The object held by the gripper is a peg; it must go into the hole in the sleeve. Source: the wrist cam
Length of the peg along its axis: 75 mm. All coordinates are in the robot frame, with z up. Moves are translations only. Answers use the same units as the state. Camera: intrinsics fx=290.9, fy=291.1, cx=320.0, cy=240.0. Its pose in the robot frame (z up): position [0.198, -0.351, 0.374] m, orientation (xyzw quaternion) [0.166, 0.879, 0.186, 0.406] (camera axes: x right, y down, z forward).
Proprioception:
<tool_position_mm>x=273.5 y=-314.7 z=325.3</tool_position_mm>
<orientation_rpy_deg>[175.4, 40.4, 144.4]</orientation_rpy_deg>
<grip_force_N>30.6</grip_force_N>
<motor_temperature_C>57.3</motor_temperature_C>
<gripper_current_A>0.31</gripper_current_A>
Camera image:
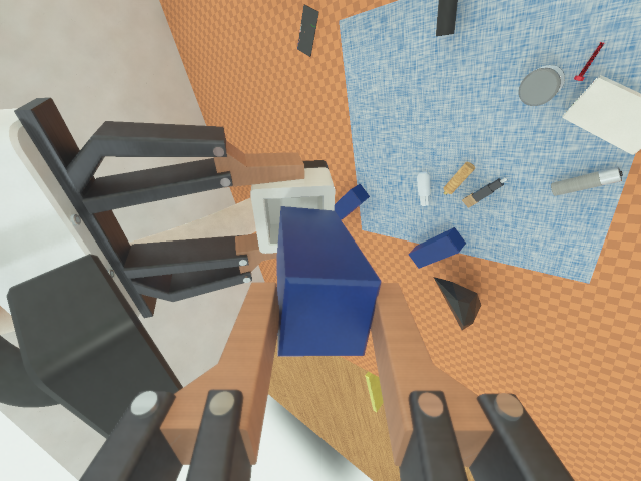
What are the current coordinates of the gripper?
x=273.5 y=-314.7 z=325.3
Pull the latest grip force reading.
30.6 N
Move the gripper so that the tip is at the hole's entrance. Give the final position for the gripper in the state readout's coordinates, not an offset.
x=279.7 y=-321.7 z=323.4
